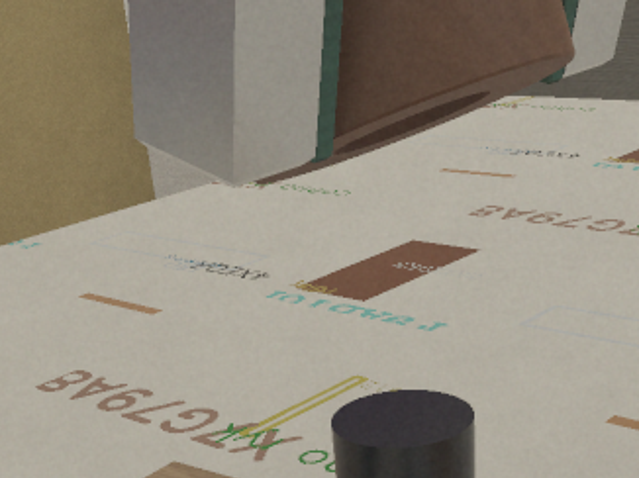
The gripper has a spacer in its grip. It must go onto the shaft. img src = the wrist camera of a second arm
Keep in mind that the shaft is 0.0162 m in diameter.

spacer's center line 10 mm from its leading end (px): x=378, y=20
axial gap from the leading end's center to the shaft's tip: 30 mm
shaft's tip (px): x=402, y=417
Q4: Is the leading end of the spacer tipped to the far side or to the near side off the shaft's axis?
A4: near side
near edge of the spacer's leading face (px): x=399, y=111
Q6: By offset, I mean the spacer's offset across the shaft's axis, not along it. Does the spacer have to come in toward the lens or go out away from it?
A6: in
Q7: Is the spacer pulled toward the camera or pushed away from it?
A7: pushed
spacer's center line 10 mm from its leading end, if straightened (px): x=406, y=12
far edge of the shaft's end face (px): x=401, y=389
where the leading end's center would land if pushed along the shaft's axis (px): x=422, y=404
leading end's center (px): x=410, y=123
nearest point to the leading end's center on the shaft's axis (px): x=387, y=131
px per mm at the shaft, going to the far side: 3.6
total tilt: 21°
